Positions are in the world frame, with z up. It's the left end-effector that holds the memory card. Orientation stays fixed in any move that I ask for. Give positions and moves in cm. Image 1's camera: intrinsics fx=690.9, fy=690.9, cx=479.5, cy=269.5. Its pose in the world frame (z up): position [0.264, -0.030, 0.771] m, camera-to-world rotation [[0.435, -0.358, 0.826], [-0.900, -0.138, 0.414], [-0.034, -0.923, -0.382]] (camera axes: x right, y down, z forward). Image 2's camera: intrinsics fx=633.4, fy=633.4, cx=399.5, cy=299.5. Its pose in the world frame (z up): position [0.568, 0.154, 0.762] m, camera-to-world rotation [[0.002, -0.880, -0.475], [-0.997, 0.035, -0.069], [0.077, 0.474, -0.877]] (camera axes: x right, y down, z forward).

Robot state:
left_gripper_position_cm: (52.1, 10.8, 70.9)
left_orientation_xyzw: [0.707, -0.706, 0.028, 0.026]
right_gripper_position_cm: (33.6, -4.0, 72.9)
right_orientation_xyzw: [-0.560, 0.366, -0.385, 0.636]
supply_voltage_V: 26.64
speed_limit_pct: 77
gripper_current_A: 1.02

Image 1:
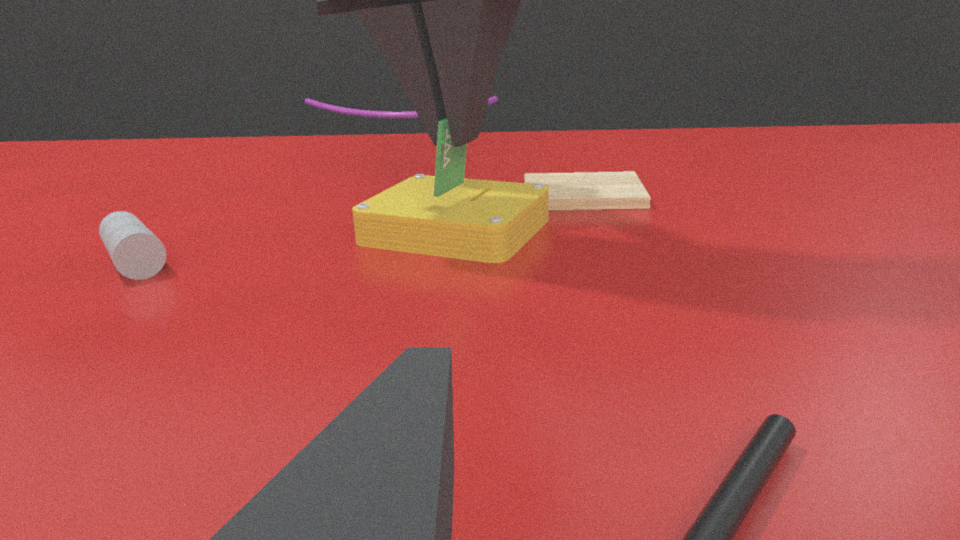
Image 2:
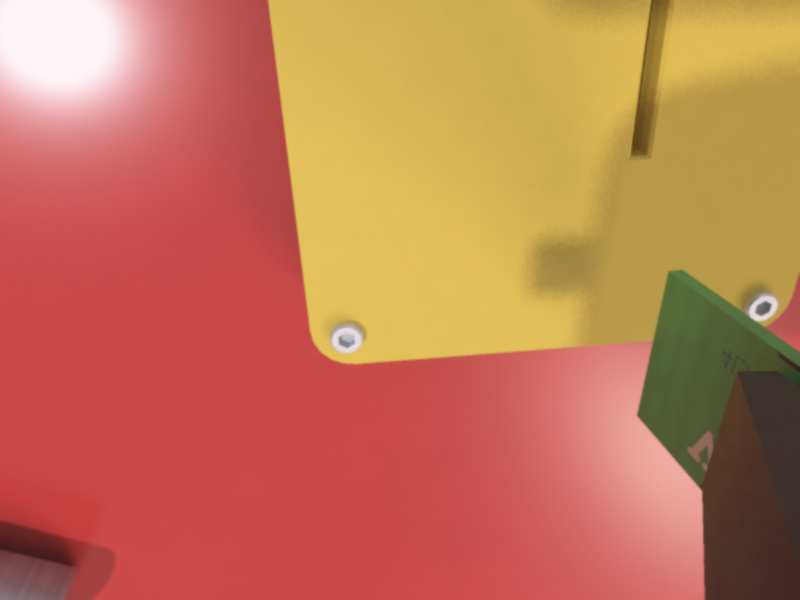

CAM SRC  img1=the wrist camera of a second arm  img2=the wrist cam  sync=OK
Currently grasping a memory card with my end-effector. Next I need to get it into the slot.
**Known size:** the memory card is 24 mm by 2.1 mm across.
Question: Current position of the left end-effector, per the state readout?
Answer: (52.1, 10.8, 70.9)
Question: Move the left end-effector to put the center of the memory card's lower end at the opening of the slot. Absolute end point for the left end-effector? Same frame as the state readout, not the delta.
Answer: (55.7, 11.1, 69.7)
